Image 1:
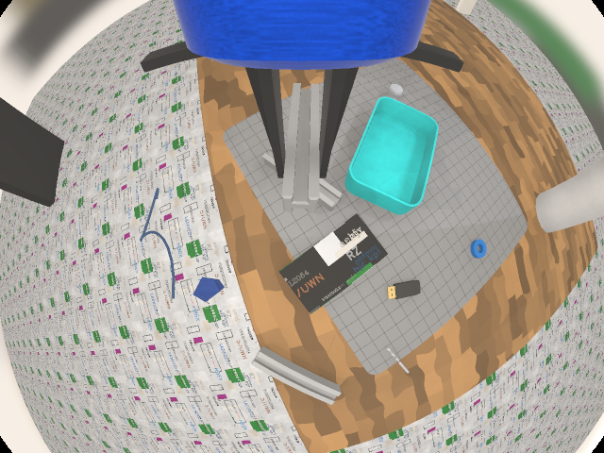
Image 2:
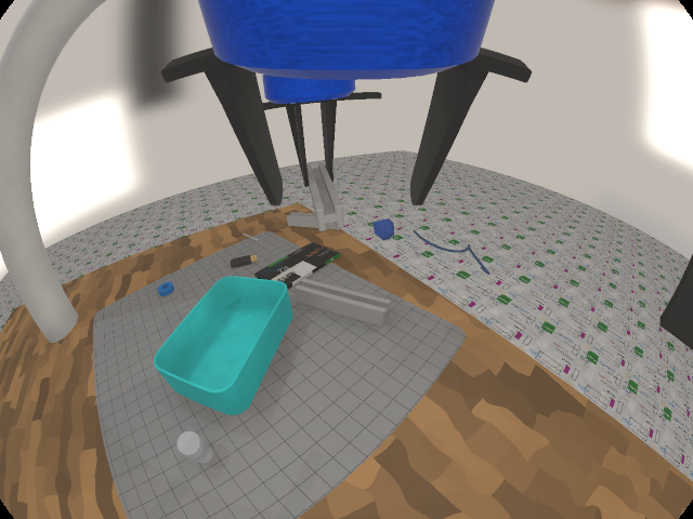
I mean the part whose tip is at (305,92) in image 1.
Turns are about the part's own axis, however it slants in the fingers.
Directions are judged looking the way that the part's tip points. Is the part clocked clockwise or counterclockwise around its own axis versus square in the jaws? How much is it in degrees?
Clockwise, 2°
